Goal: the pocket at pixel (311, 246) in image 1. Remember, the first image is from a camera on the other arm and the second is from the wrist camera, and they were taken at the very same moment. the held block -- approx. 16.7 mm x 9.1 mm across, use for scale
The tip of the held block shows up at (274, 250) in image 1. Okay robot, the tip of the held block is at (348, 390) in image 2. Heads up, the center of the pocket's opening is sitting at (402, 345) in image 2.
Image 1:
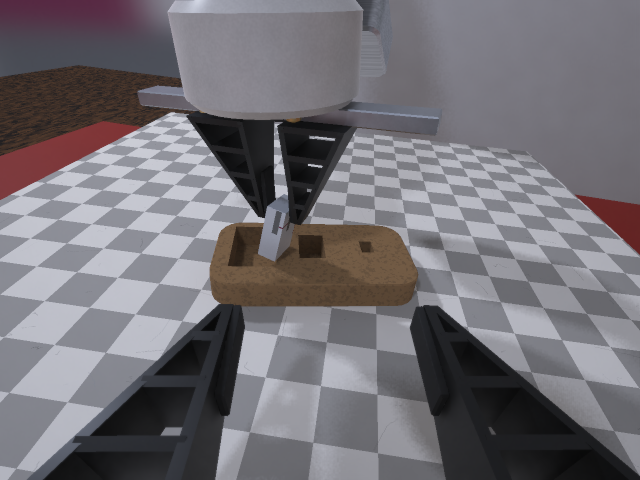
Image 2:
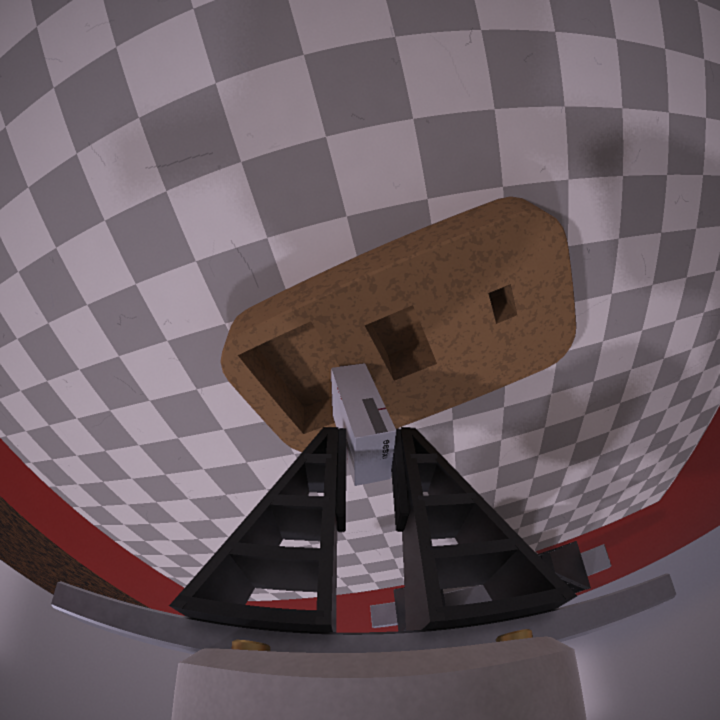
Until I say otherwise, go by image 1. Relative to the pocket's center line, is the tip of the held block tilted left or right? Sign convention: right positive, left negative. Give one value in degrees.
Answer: -10

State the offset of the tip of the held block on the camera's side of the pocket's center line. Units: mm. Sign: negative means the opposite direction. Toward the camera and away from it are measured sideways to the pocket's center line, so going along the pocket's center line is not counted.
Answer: 6.9

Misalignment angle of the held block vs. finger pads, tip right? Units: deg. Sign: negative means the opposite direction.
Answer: -13

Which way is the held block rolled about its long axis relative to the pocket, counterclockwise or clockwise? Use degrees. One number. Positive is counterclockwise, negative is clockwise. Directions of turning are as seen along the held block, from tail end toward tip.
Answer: -26

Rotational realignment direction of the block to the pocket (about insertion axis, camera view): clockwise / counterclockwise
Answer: counterclockwise

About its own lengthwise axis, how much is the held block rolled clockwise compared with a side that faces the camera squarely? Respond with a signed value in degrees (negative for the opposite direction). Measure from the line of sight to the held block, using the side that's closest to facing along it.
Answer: 20

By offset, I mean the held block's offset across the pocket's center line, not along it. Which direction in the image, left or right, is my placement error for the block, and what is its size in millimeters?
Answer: Left, 18.5 mm

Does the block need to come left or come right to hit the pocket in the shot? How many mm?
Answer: Right, 18.5 mm
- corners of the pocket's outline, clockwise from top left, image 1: (298, 234), (322, 235), (325, 258), (299, 257)
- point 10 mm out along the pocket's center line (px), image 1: (312, 229)
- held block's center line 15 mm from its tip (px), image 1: (280, 224)
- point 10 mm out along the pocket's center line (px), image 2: (410, 369)
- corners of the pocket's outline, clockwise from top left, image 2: (364, 325), (412, 305), (437, 363), (394, 380)
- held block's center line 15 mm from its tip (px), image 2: (361, 426)
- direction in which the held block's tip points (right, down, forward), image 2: [-0.25, -0.54, 0.80]
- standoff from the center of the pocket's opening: 1.4 mm
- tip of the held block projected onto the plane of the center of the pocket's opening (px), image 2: (347, 386)
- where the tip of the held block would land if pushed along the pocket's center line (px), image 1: (274, 252)

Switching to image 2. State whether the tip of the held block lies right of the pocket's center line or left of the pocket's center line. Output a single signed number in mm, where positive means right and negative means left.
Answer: -16.6

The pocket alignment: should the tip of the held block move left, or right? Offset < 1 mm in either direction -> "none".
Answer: right
